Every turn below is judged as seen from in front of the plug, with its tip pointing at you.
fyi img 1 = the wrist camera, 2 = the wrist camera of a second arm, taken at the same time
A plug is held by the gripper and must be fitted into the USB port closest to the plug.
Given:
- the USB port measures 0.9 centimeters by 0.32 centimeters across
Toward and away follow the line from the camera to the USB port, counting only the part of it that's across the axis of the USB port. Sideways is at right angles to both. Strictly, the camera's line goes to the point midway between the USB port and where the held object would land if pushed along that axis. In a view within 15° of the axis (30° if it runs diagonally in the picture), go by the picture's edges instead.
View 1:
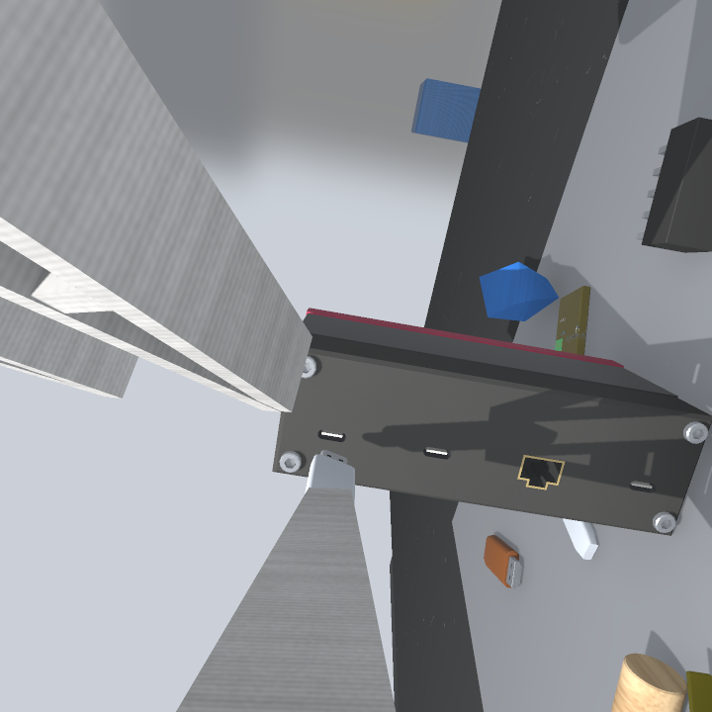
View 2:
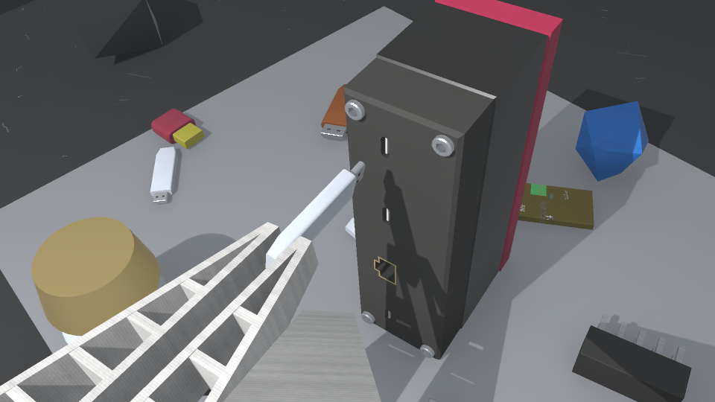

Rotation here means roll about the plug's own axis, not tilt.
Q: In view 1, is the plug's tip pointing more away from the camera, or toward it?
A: Away
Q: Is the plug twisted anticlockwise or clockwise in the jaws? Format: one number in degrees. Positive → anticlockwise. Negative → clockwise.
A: +21
